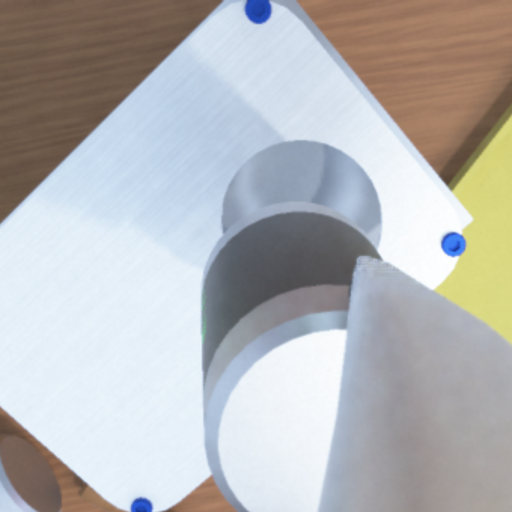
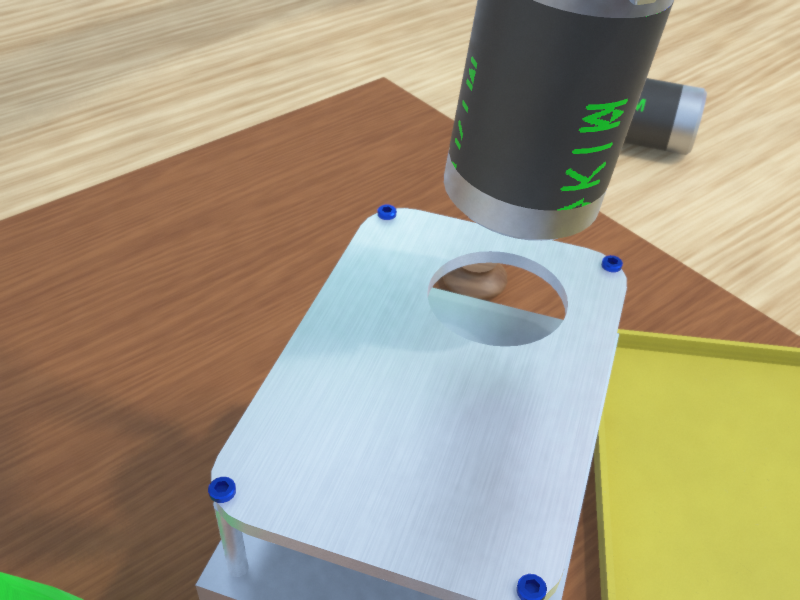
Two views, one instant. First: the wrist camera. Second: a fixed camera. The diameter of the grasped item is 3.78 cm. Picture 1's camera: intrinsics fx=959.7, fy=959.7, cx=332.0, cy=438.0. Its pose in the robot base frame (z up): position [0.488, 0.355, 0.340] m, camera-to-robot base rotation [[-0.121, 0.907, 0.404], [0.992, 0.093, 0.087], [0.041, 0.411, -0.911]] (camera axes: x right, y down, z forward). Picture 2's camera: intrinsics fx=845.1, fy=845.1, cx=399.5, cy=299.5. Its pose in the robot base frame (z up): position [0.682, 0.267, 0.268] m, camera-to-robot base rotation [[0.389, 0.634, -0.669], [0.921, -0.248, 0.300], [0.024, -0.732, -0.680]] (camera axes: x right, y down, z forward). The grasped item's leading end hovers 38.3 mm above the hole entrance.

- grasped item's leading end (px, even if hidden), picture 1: (293, 291)
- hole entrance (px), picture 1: (301, 224)
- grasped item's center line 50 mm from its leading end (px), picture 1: (322, 391)
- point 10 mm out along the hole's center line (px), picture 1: (302, 233)
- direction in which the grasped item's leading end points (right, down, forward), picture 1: [-0.13, -0.45, 0.88]
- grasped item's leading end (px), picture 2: (519, 196)
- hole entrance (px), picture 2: (497, 295)
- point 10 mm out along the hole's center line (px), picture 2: (501, 268)
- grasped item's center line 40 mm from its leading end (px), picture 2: (562, 40)
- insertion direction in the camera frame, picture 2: [-0.02, 0.73, 0.68]
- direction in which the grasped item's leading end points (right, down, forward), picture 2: [-0.12, 0.73, 0.68]
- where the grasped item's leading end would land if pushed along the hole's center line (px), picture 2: (502, 311)
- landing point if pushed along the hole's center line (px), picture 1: (292, 248)
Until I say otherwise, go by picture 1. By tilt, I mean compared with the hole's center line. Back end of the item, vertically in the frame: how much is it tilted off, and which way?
3°, down
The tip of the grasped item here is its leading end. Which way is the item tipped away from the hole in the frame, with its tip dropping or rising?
rising
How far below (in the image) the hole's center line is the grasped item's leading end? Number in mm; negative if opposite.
5.8
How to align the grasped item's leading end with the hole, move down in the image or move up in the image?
up
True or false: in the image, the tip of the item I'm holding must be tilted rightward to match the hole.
True
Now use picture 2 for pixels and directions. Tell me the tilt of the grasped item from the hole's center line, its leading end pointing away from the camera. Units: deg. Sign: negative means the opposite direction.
-1
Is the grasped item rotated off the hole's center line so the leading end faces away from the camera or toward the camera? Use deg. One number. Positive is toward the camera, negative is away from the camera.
1
